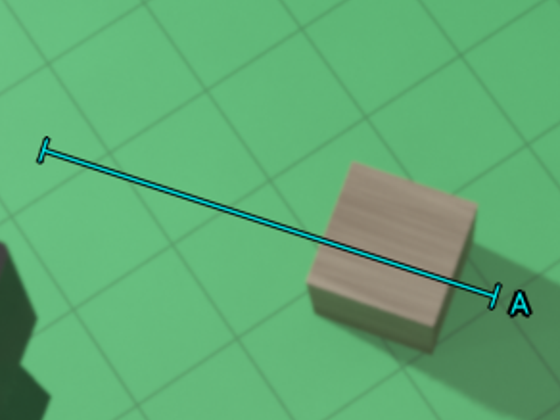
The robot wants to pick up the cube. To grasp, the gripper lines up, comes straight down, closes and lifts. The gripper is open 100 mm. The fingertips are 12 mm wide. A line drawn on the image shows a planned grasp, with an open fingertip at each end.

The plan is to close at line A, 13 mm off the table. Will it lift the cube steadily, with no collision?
Yes
